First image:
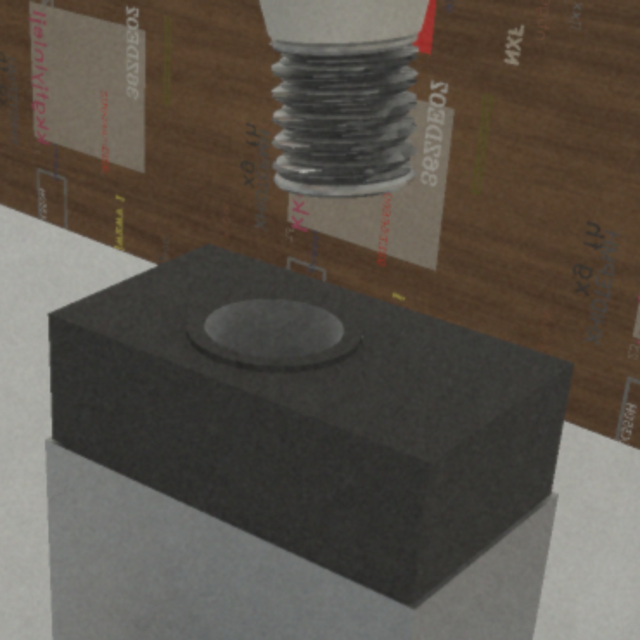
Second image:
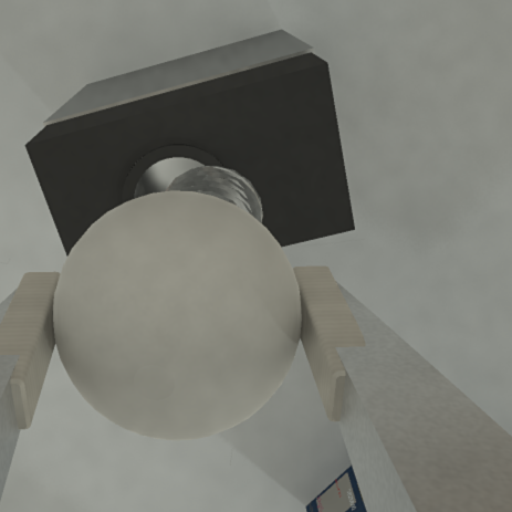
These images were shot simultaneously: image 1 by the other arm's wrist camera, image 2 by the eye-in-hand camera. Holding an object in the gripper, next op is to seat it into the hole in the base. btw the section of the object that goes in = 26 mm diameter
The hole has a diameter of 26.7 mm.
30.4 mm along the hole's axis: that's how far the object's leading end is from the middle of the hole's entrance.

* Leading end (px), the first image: (344, 182)
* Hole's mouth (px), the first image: (274, 327)
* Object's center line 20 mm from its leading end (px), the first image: (344, 67)
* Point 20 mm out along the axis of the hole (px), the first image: (279, 228)
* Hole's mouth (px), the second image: (178, 201)
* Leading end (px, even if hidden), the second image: (211, 214)
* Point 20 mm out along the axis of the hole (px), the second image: (176, 225)
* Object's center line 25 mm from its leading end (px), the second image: (198, 252)
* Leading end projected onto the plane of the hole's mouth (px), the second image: (210, 179)
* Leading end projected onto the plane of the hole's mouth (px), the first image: (332, 336)
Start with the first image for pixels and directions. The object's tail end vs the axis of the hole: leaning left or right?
Left
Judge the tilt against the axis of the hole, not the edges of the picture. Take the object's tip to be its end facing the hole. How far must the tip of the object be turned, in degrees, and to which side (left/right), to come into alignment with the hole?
4.2 degrees, left
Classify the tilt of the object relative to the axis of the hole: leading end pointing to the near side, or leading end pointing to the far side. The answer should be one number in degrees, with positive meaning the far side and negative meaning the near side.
-5.7
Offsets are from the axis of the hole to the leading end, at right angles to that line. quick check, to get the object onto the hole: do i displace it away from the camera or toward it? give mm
away from the camera, 2.7 mm
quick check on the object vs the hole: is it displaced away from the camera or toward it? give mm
toward the camera, 2.7 mm
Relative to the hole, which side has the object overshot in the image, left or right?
Right
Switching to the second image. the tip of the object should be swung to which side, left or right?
left
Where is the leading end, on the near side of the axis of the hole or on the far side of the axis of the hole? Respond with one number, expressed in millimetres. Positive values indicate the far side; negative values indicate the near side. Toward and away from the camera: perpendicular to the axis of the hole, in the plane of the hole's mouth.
-7.1
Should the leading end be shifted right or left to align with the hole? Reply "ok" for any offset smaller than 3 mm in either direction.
Left
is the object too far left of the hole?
no
